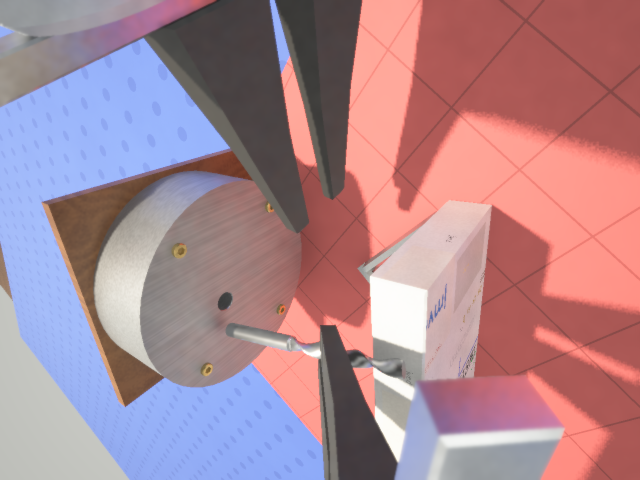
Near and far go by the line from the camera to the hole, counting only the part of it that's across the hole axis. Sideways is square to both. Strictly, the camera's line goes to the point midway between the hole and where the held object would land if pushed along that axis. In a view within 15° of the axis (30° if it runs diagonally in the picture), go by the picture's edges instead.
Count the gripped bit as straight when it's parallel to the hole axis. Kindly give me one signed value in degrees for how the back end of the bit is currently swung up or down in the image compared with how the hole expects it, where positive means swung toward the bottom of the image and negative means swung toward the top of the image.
-9°
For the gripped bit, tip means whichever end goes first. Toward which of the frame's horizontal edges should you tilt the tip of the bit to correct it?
Toward the top edge
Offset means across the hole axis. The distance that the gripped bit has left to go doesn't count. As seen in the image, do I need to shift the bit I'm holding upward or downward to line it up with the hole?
upward
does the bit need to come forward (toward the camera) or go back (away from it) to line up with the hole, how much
forward, 7.1 mm
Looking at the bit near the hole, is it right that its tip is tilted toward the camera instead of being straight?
No
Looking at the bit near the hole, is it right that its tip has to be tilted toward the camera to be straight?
Yes
